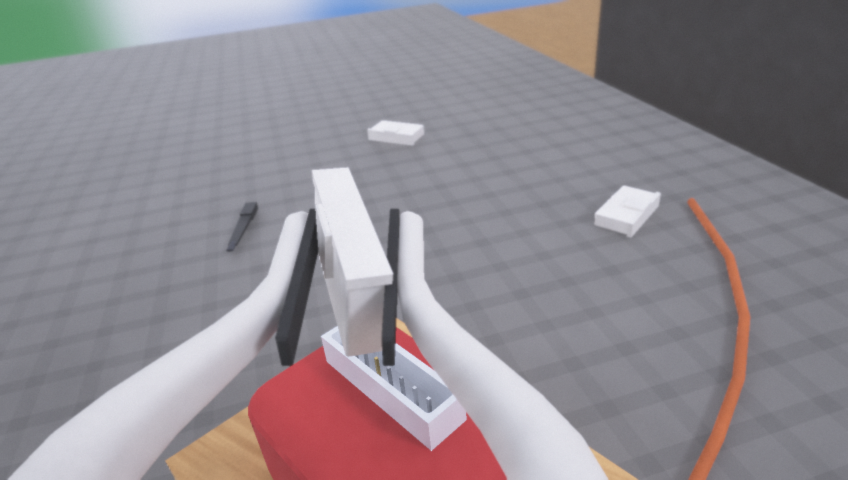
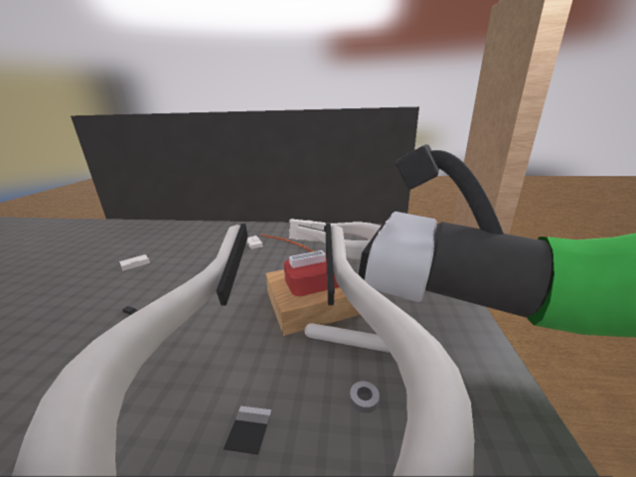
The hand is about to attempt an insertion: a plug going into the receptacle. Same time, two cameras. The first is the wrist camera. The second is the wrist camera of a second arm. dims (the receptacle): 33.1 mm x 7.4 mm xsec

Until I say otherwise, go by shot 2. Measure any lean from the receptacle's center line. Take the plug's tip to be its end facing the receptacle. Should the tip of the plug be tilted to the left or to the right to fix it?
The tip should be tilted to the right.

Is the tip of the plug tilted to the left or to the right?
The tip is tilted to the left.

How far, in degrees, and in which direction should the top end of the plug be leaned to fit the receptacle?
7° to the left

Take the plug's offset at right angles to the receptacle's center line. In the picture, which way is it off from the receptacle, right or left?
left

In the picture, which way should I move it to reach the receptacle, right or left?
right

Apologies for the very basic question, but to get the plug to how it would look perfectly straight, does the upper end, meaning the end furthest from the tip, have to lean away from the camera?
No

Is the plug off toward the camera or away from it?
toward

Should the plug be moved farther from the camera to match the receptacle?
Yes
